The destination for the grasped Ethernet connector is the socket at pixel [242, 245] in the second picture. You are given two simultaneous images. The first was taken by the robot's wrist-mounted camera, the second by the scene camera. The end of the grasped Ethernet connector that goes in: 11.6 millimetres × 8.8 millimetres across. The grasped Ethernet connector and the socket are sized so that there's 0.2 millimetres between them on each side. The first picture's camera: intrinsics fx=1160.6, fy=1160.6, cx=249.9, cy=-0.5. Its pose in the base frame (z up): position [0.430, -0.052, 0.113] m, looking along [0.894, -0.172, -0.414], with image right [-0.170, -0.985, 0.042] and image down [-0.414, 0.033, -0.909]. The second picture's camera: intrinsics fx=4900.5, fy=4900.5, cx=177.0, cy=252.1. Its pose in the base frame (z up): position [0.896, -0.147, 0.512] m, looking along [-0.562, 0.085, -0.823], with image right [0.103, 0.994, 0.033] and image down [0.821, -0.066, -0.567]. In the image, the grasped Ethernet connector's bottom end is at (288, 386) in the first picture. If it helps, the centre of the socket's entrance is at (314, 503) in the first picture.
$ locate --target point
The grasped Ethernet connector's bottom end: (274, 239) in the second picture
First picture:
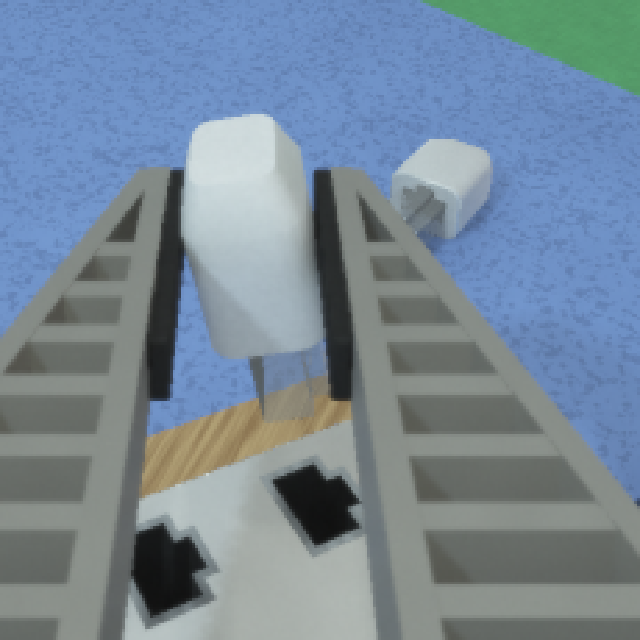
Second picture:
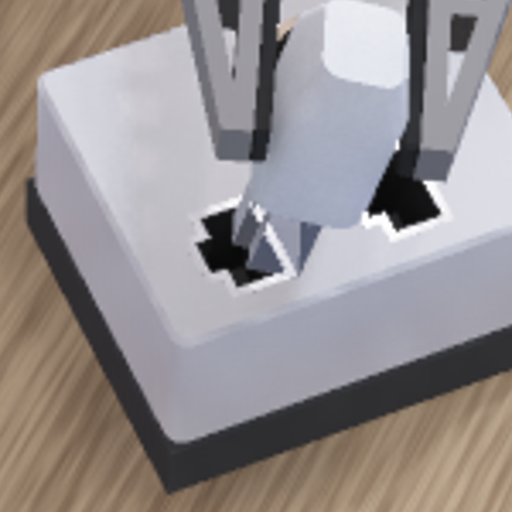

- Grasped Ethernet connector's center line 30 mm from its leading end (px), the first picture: (247, 212)
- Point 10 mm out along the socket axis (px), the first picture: (319, 447)
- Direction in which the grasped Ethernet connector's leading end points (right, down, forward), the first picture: [0.18, 0.86, 0.47]
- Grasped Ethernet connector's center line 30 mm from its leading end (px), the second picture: (341, 92)
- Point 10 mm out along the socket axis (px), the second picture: (245, 200)
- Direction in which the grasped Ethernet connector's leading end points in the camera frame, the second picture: [-0.26, 0.59, 0.76]
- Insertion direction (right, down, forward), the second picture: [-0.03, 0.57, 0.82]
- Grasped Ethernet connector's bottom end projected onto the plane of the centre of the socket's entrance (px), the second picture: (269, 295)
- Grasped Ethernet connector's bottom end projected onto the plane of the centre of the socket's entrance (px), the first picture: (283, 458)
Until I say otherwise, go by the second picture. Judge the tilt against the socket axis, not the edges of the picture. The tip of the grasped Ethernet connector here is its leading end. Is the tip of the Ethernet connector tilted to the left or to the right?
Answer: The tip is tilted to the left.
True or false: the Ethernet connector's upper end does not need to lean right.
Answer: true
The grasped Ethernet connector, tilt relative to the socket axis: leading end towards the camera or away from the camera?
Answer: Towards
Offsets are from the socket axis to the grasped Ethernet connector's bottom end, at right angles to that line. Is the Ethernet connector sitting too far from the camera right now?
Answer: No
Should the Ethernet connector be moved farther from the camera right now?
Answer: Yes
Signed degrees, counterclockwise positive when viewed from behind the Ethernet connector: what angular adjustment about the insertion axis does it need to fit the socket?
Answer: +28
